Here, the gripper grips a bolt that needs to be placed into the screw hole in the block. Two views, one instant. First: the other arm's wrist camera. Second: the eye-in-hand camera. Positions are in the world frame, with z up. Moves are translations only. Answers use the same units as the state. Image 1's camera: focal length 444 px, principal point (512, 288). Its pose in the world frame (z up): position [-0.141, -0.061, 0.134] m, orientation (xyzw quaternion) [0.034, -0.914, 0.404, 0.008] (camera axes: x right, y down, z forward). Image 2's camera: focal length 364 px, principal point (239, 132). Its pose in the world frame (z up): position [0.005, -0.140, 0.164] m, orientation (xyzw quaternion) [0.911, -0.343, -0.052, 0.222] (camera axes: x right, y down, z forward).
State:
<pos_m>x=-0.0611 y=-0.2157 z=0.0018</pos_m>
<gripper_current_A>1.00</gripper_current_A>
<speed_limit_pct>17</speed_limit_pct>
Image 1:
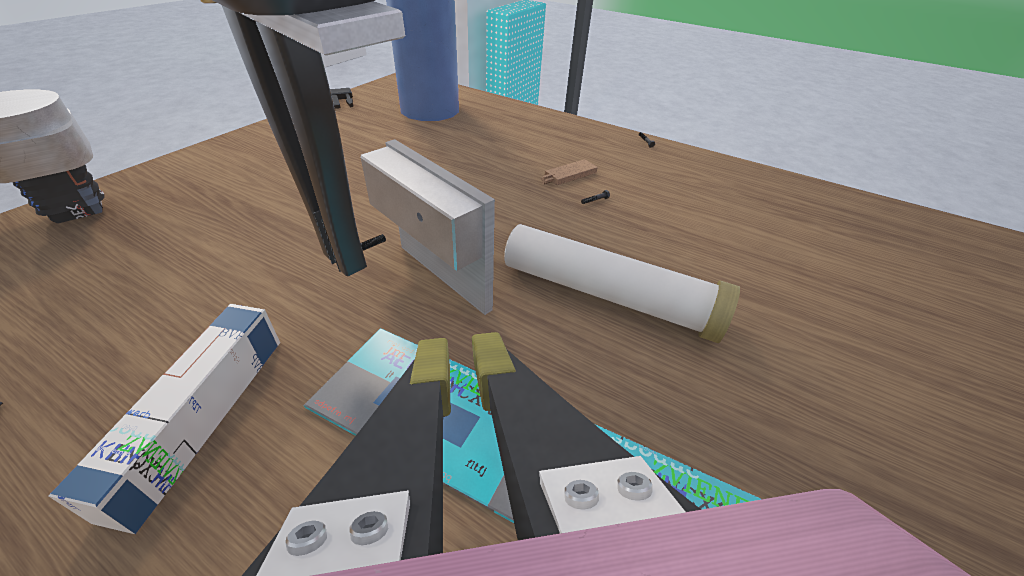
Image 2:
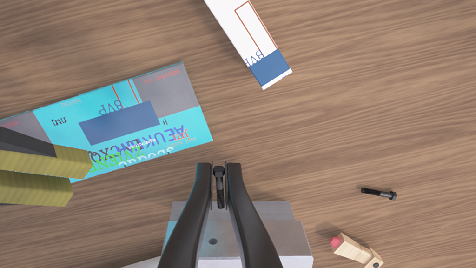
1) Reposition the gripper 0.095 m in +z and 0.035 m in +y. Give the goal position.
x=-0.0611 y=-0.1807 z=0.0968
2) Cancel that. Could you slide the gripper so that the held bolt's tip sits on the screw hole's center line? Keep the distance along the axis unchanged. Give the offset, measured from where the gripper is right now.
x=-0.0030 y=0.0028 z=0.0059
